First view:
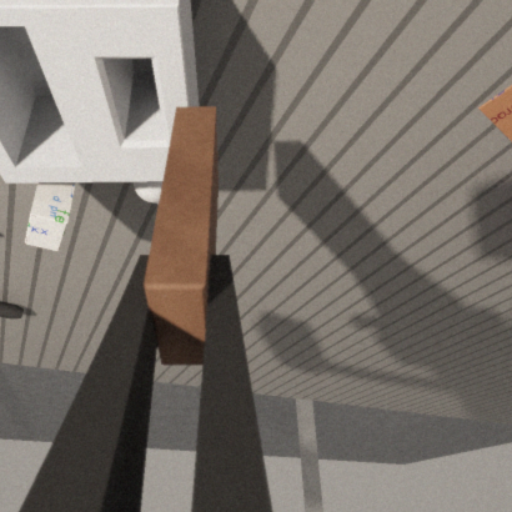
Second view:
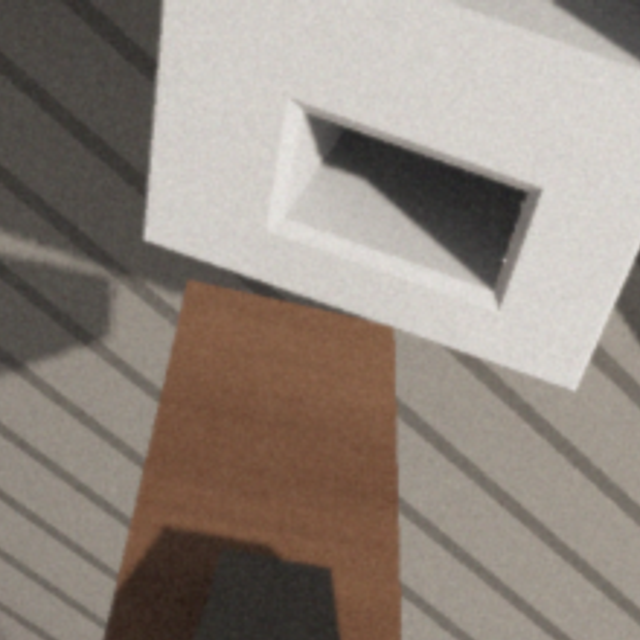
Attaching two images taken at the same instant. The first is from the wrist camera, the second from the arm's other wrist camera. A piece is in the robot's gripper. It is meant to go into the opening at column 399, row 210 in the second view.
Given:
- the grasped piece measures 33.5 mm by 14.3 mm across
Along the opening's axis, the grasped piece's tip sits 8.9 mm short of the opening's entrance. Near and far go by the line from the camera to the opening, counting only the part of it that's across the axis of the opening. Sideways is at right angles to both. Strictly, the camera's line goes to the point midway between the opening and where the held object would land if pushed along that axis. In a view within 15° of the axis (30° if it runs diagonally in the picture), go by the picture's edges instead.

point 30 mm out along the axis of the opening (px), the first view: x=128, y=167
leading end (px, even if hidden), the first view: x=199, y=147
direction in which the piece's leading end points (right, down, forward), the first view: [0.00, -0.75, 0.67]
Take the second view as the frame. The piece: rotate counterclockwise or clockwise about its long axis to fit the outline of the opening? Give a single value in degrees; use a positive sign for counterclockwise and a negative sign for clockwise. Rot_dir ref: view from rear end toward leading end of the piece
0.0
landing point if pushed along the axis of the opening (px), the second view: x=300, y=314
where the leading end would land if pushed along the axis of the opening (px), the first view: x=199, y=131
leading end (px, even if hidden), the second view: x=285, y=339
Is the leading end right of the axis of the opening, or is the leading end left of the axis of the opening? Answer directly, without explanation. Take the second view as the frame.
left
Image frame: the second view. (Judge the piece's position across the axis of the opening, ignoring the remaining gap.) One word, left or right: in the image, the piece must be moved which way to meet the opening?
right
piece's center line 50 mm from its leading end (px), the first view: x=190, y=232
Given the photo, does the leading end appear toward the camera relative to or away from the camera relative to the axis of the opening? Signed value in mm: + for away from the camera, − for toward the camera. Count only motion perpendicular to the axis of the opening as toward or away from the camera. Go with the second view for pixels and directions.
24.9
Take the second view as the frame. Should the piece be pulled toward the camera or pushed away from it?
pulled
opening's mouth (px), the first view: x=136, y=106
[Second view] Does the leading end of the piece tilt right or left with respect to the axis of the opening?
left
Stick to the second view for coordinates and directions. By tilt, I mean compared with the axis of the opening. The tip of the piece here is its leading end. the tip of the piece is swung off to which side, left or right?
left
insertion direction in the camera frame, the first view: [-0.02, -0.88, 0.48]
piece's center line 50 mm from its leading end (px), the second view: x=264, y=538
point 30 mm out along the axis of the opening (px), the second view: x=352, y=298
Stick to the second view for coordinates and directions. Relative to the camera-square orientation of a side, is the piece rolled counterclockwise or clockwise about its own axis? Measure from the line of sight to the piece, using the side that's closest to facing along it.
clockwise
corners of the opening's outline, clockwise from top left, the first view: x=101, y=62, x=151, y=62, x=165, y=143, x=124, y=144
